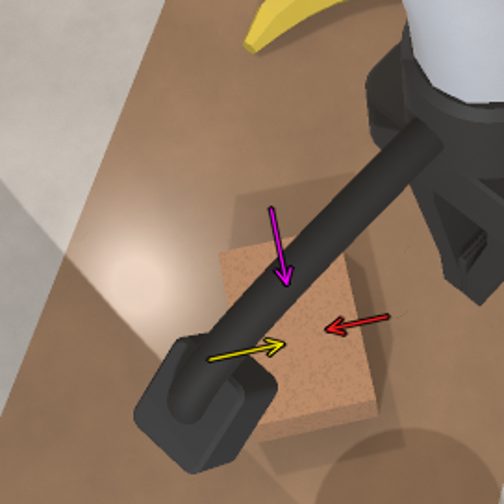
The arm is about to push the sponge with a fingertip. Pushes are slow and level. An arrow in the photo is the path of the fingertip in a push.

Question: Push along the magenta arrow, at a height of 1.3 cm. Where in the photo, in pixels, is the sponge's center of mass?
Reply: [298, 333]

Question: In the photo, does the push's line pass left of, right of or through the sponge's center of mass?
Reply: Through it

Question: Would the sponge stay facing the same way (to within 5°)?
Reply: Yes.
